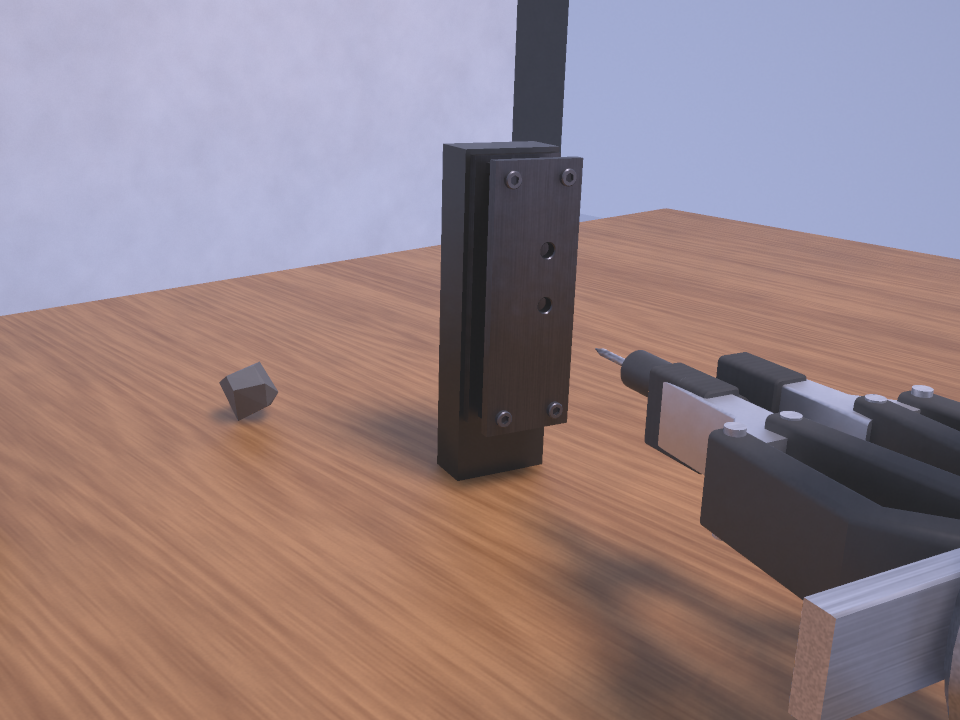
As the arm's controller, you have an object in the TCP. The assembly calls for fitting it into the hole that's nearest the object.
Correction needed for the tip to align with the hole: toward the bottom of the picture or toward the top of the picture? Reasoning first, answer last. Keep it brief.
Tip at [595, 348], hole at [545, 305]
Gap along the axis ≈ 27.9 mm
Pushed straight in, it lands at [544, 323]
Its miss has a component of 16.6 px toward the bottom of the picture
Scale that way ≈ 3.24 px/mm
Offset = 16.6 / 3.24 = 5.1 mm
Answer: Up
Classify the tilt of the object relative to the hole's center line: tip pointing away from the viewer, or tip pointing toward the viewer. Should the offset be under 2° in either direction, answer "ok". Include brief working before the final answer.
Tip at [595, 348]
20 mm back along its center line: [637, 369]
If it were straight, that would be at [637, 369]
The difference has a component of 0.1 px toward the viewer
At about 2.78 px/mm, that's 0.1 / 2.78 = 0.0 mm
Its rear end leans asin(0.0 / 20) = 0° that way
Answer: ok
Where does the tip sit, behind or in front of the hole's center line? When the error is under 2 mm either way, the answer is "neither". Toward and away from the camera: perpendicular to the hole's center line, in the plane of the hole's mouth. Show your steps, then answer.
Tip at [595, 348], hole at [545, 305]
Gap along the axis ≈ 27.9 mm
Pushed straight in, it lands at [544, 323]
Its miss has a component of 7.1 px away from the viewer
Scale that way ≈ 2.62 px/mm
Offset = 7.1 / 2.62 = 2.7 mm
Answer: Behind
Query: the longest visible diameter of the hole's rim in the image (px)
16
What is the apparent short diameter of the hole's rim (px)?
13
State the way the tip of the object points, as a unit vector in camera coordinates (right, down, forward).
[-0.47, -0.29, 0.83]
